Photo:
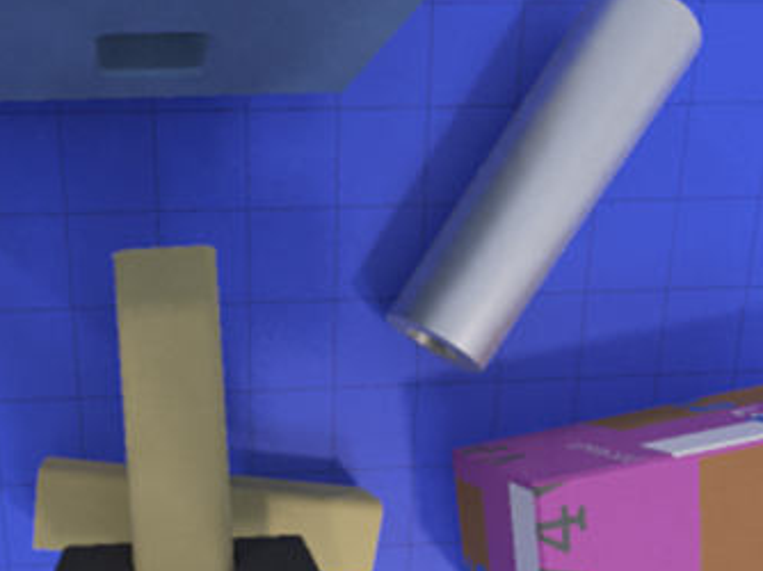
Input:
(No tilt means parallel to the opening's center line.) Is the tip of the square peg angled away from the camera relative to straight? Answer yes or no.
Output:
yes
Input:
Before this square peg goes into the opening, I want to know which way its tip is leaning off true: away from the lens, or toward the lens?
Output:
Away from the lens
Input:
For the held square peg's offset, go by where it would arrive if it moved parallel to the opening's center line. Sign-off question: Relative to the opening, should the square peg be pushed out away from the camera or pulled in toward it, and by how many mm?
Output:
In toward the camera, 2.6 mm
